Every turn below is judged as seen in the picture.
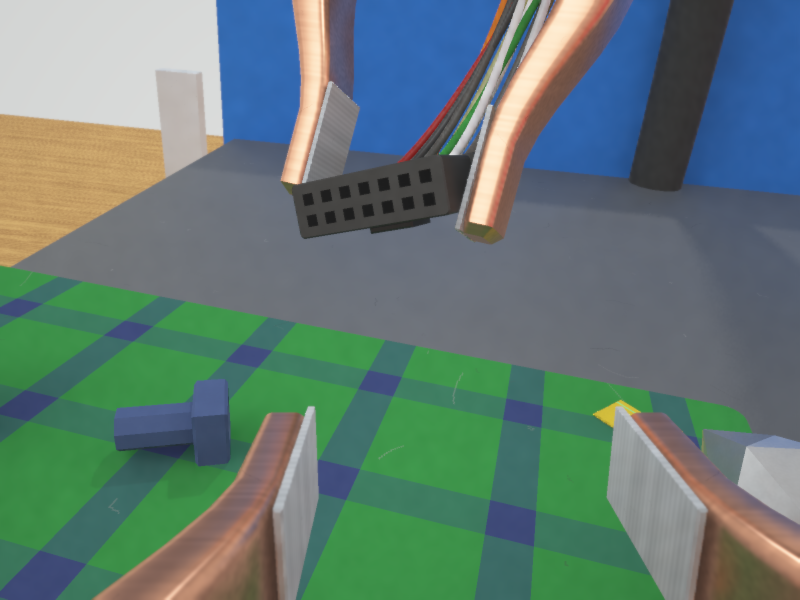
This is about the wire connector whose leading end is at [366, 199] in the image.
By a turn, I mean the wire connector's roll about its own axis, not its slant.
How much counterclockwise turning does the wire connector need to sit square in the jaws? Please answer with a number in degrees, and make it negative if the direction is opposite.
-20
